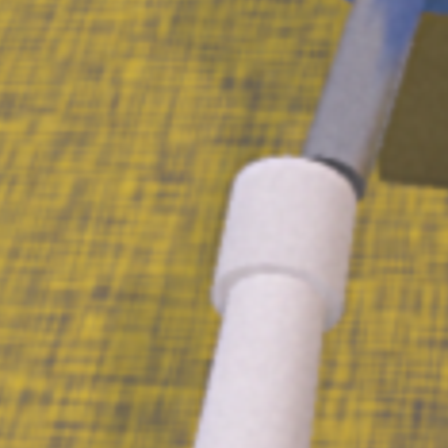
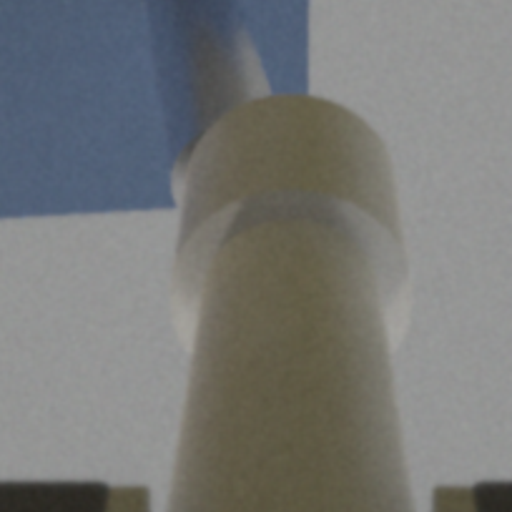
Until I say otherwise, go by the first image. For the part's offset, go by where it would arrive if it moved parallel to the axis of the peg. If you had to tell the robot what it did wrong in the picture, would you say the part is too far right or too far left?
I'd say it's too far left.
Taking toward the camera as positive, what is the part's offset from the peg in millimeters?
-1.7 mm
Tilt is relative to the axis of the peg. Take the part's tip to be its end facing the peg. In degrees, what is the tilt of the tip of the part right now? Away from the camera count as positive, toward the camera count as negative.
+2°
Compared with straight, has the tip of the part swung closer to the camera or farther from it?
farther
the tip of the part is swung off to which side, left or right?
left
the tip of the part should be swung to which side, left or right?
right
